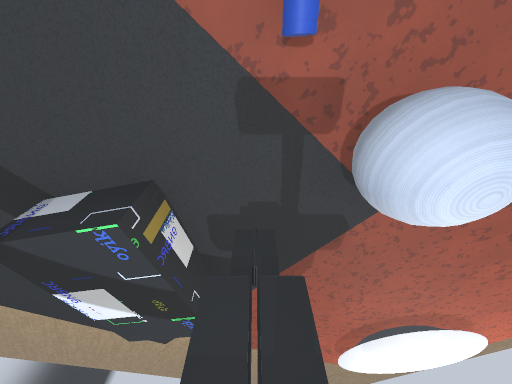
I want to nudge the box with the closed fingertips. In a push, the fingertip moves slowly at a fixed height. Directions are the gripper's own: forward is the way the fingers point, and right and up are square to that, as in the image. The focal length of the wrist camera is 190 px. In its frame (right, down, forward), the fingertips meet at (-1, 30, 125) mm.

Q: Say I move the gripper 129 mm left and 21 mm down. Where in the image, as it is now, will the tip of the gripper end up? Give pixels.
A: (74, 257)

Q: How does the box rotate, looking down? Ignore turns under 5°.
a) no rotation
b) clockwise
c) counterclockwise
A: c

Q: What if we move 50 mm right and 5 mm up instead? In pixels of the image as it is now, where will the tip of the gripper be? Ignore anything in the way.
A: (332, 232)

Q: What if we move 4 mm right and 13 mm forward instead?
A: (259, 222)

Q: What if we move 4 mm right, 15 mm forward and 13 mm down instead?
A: (259, 233)

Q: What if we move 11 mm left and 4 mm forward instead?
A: (237, 233)

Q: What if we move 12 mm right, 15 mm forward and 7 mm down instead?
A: (270, 228)

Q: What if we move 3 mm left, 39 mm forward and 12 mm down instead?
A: (251, 211)
